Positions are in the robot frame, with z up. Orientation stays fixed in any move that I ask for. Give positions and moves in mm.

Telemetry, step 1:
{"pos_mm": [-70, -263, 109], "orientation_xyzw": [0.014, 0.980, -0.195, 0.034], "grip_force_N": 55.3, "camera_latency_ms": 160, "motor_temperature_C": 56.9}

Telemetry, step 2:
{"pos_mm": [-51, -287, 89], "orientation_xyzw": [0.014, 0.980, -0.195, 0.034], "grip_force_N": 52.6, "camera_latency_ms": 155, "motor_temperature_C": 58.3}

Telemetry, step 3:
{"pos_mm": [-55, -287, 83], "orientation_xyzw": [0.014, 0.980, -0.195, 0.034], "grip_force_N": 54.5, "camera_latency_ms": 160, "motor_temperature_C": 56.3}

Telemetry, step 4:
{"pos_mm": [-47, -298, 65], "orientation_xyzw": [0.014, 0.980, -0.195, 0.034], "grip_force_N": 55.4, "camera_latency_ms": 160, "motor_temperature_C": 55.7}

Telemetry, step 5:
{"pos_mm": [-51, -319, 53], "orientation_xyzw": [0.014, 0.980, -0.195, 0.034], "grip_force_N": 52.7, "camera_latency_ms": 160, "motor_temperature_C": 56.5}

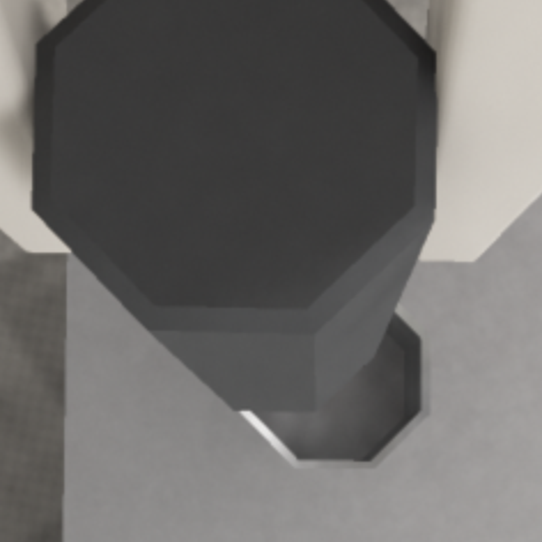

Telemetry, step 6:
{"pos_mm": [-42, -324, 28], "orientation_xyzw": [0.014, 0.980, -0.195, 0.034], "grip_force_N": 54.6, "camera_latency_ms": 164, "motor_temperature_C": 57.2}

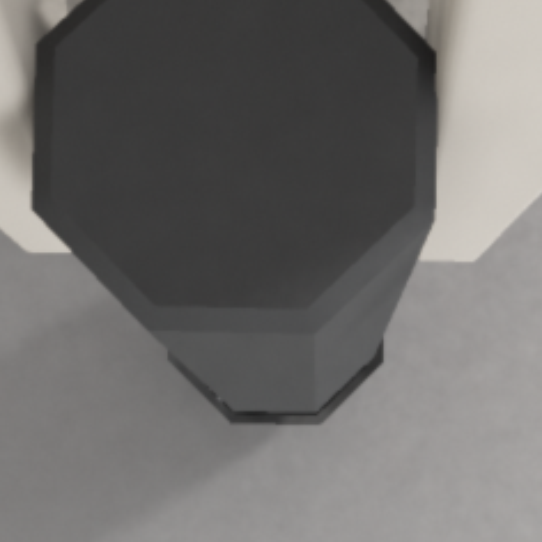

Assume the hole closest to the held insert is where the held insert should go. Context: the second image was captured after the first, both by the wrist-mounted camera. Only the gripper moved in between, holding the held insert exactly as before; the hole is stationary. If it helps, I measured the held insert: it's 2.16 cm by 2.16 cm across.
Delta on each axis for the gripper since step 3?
[13, -37, -55]

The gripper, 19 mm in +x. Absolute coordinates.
[-23, -324, 28]
